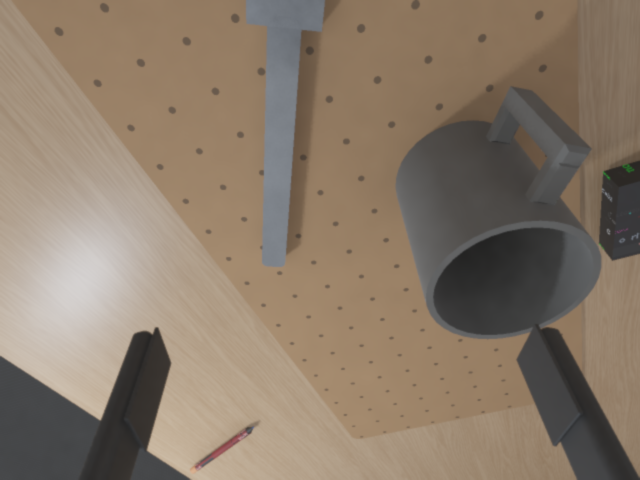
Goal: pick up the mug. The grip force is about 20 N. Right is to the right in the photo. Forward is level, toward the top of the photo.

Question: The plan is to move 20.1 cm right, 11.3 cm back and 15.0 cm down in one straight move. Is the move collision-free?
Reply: No.
